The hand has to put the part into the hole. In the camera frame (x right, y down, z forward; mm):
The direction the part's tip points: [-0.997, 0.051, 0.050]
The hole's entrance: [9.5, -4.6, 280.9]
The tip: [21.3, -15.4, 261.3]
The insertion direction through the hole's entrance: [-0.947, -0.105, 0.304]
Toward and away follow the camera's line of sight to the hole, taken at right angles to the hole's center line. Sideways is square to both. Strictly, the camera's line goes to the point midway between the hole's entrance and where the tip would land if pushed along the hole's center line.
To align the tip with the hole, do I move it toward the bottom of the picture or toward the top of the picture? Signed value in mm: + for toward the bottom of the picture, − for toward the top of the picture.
12.7
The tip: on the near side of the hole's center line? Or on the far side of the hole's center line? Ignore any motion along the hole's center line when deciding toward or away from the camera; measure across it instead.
near side
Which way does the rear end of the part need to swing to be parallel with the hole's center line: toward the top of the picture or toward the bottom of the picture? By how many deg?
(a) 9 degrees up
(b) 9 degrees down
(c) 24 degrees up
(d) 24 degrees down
b
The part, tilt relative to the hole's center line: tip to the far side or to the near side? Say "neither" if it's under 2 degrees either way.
near side
